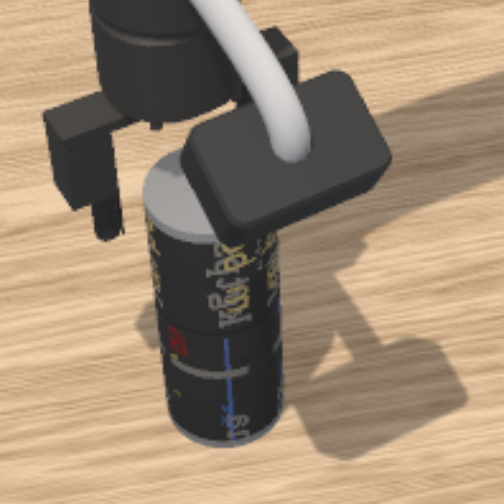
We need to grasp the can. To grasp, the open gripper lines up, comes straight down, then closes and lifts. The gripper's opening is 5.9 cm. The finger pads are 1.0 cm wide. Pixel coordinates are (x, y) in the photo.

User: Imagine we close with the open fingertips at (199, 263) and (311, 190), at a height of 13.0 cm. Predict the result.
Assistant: It slips out as the fingers close.
